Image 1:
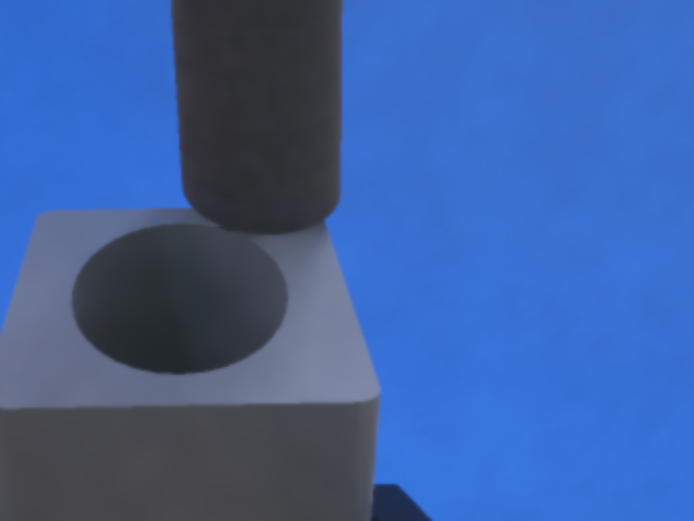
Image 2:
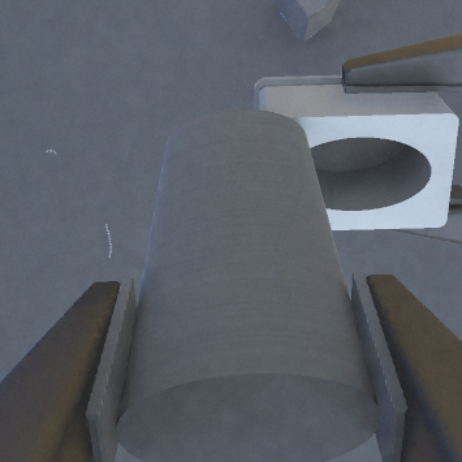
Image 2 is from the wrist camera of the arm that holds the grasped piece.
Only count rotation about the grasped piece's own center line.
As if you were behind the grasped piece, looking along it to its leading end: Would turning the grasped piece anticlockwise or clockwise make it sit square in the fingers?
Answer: Clockwise
